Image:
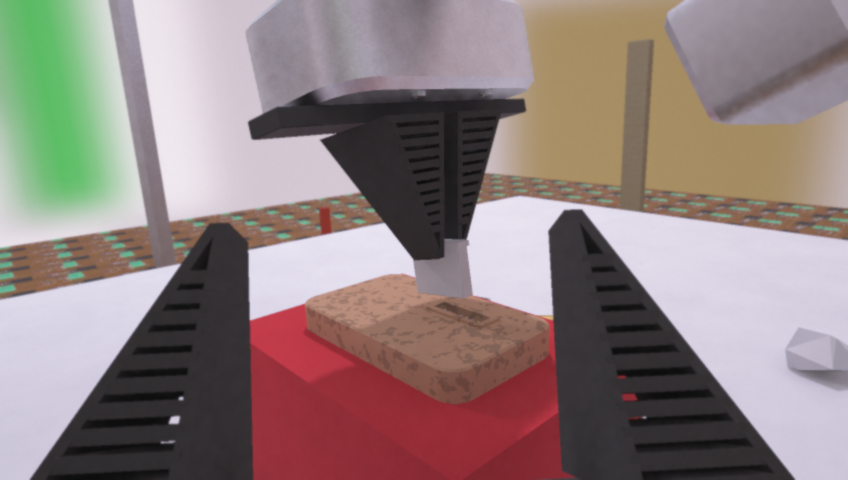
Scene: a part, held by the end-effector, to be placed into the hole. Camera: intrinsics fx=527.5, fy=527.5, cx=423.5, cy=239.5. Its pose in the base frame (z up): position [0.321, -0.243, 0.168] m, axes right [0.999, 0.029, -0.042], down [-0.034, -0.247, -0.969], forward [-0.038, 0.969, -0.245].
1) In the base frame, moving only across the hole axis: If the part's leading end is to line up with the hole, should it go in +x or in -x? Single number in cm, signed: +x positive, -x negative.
+0.63
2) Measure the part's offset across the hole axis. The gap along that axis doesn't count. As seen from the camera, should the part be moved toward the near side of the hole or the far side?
far
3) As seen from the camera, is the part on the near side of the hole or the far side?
near
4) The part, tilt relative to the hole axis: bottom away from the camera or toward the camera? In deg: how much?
toward, 5°
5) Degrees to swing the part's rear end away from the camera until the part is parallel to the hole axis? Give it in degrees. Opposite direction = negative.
-5
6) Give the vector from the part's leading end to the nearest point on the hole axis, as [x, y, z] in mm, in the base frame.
[6.3, 4.8, 0.0]
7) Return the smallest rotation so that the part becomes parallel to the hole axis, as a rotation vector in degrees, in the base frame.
[5, 6, 0]
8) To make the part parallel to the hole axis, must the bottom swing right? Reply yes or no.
no
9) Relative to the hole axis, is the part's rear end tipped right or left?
left
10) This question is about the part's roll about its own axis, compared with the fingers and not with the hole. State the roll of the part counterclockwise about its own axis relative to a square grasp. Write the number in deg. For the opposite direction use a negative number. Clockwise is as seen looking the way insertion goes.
0
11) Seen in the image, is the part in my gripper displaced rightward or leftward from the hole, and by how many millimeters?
Leftward, 6.2 mm
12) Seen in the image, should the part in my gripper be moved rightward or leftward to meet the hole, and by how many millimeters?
Rightward, 6.2 mm
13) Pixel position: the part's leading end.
x=444, y=293
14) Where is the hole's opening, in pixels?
x=461, y=311
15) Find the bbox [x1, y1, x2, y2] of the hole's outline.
[433, 301, 490, 322]
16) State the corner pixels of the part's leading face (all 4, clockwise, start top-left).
x=417, y=293, x=426, y=289, x=473, y=294, x=463, y=299
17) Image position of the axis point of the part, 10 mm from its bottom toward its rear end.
x=440, y=268
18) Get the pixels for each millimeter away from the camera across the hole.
1.0
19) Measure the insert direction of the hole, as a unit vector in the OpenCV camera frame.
[0.04, 0.97, 0.25]
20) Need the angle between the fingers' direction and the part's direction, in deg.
5°
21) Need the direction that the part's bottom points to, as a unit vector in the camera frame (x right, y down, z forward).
[0.14, 0.98, 0.16]
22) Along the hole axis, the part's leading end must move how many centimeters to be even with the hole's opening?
0.93 cm
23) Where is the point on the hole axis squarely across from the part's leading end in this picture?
x=460, y=289
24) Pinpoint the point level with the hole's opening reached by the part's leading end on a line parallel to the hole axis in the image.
x=445, y=316
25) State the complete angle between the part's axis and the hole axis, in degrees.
7°
